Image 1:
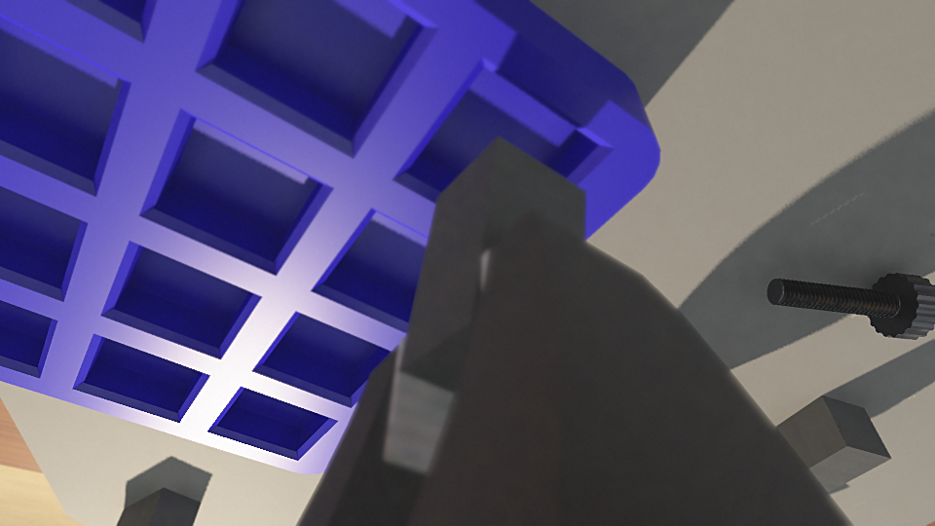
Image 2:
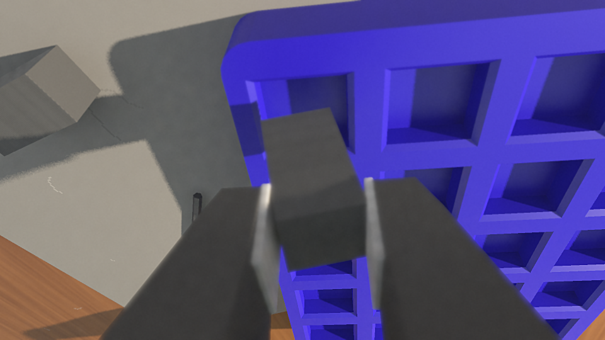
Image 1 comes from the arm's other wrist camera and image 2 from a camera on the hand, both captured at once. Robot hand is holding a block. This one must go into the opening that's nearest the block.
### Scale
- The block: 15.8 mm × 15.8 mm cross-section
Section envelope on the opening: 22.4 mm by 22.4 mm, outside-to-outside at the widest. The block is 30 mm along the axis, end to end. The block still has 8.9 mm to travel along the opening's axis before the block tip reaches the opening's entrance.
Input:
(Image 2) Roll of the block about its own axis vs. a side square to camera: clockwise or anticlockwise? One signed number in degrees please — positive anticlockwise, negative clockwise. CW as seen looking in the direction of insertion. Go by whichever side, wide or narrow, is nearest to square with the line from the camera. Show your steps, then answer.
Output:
Across its leading end, its midline runs from (266, 147) to (331, 134)
Square to the camera, that would run from (266, 149) to (331, 132)
So it's rolled about 5° clockwise
Answer: -5
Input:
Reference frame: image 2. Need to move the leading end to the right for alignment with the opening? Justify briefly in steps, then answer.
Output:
Leading end at (299, 141), opening at (304, 120)
Gap along the axis ≈ 8.9 mm
Pushed straight in, it lands at (299, 119)
Its miss has a component of 4.7 px to the left
Scale that way ≈ 3.91 px/mm
Offset = 4.7 / 3.91 = 1.2 mm
Answer: Yes
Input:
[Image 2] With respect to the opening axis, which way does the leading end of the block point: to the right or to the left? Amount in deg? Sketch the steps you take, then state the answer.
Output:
Leading end at (299, 141)
20 mm back along its center line: (315, 201)
If it were straight, that would be at (296, 204)
The difference has a component of 18.6 px to the right
At about 5.0 px/mm, that's 18.6 / 5.0 = 3.7 mm
Its rear end leans asin(3.7 / 20) = 11° that way, so its leading end points to the left
Answer: Left, 11°
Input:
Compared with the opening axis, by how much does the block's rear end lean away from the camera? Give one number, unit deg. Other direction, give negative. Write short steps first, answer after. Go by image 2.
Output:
Leading end at (299, 141)
20 mm back along its center line: (315, 201)
If it were straight, that would be at (296, 204)
The difference has a component of 1.5 px nearer to the camera
At about 3.34 px/mm, that's 1.5 / 3.34 = 0.4 mm
Its rear end leans asin(0.4 / 20) = 1° that way, so its leading end points further from the camera
Answer: -1
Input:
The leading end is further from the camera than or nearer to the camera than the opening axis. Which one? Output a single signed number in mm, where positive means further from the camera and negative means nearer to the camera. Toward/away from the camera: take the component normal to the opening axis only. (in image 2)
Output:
-0.4
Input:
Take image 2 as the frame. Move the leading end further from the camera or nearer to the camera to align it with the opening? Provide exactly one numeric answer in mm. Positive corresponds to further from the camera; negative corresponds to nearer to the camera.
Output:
+0.4
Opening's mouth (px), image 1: (500, 164)
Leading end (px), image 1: (509, 194)
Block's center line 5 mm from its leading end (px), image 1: (506, 219)
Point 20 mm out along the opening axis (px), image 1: (503, 247)
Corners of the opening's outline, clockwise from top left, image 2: (253, 85), (347, 77), (349, 150), (268, 156)
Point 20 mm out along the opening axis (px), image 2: (303, 174)
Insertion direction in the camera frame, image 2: [0.02, -0.69, 0.73]
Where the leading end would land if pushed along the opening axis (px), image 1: (507, 161)
